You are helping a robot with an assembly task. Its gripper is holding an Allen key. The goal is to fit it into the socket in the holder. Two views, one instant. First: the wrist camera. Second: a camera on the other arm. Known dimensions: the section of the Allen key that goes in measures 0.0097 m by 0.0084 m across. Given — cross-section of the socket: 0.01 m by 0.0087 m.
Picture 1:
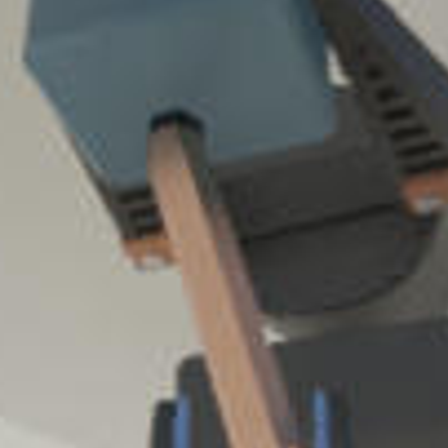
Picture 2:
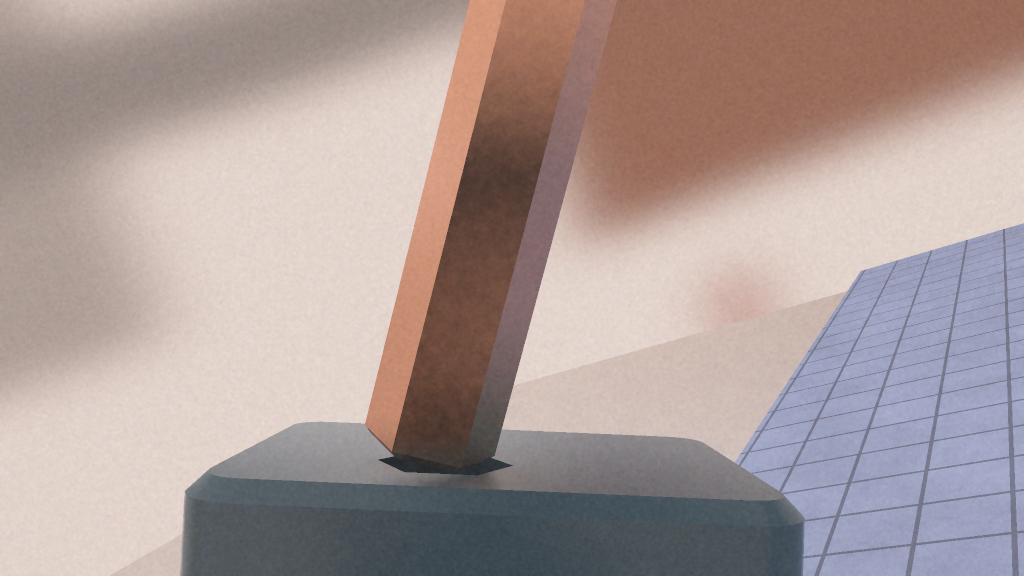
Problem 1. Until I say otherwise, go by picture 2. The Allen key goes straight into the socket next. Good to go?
Not yet. Swing the Allen key's back end 11 degrees left and 10 degrees away from the camera, pivoting on its tip. Roll it 3 degrees clockwise, as seen from its back end. Shift the Allen key 1.3 mm right and 0.7 mm away from the camera. Then slide it straight in.

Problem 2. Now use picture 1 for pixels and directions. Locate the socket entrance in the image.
[176, 131]

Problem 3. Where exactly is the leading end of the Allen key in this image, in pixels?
[171, 142]

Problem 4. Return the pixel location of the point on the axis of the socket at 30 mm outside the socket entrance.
[175, 287]

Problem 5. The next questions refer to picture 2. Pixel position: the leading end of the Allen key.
[428, 447]

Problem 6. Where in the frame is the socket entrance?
[445, 462]

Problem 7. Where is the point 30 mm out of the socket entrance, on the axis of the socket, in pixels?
[464, 59]

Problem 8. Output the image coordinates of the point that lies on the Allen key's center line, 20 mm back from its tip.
[497, 179]

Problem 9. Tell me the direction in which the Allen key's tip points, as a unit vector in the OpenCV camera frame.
[-0.25, 0.96, 0.12]

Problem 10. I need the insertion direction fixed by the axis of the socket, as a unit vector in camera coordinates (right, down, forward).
[-0.04, 1.00, -0.03]

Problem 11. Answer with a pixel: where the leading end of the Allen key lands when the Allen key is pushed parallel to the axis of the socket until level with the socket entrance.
[427, 463]

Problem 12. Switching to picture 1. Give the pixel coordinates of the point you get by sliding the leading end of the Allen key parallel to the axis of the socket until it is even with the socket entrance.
[171, 137]
